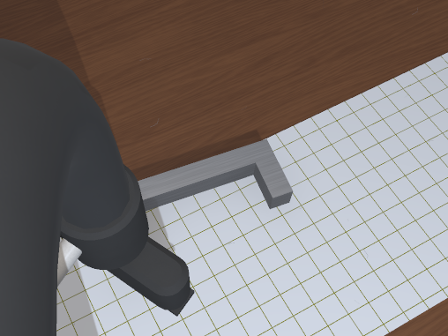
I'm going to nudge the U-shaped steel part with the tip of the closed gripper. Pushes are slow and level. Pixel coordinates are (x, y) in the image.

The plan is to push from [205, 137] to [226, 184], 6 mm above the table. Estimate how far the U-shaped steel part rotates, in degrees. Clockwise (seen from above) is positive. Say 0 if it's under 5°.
20
